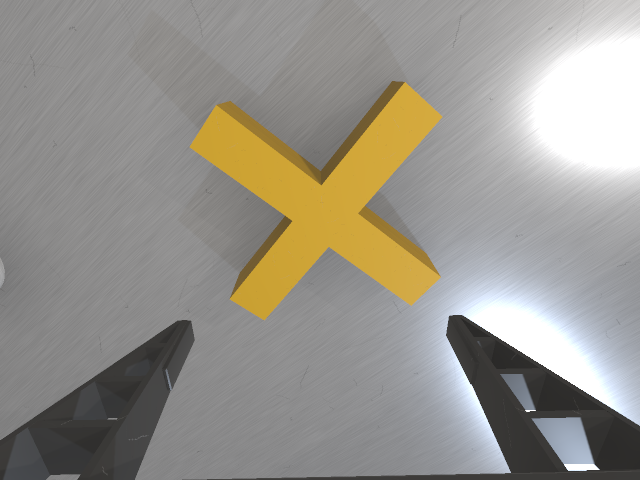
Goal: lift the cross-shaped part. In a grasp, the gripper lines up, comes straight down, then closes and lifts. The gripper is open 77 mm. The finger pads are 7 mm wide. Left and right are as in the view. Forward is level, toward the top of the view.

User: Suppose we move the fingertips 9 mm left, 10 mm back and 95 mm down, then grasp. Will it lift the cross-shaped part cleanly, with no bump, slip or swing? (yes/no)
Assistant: no
